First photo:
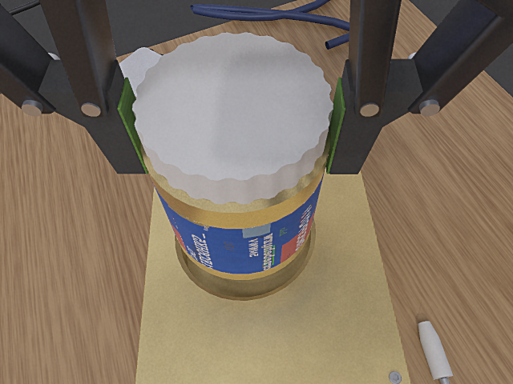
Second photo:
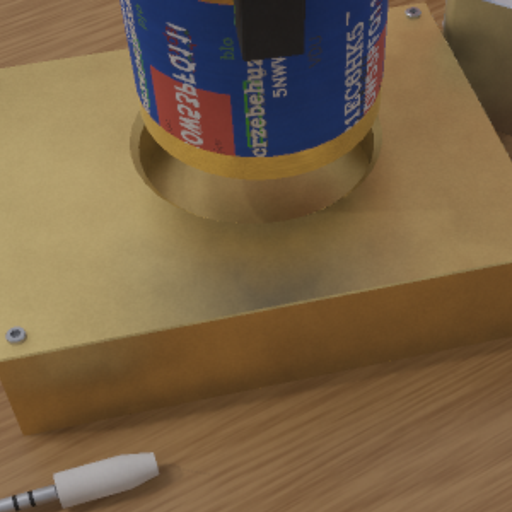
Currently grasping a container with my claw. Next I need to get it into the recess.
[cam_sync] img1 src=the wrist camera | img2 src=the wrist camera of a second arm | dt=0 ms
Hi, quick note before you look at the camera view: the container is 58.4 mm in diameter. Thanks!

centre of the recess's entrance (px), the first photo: (244, 230)
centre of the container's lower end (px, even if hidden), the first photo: (243, 215)
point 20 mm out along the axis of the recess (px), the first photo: (239, 208)
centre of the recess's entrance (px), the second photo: (256, 134)
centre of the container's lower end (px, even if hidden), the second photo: (260, 97)
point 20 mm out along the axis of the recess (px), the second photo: (251, 66)
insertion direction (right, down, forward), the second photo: [0.01, 0.58, 0.81]
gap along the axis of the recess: 11.2 mm
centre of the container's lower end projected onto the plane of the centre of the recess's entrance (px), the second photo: (262, 134)
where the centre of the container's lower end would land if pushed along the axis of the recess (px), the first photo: (245, 227)
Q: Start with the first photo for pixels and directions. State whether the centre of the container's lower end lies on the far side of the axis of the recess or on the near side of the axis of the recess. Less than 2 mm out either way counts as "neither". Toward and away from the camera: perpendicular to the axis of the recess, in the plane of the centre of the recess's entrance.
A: neither
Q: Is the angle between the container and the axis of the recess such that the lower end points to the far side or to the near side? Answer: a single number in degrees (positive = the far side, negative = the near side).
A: 1
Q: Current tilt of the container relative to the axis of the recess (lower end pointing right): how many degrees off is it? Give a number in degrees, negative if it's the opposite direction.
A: -4
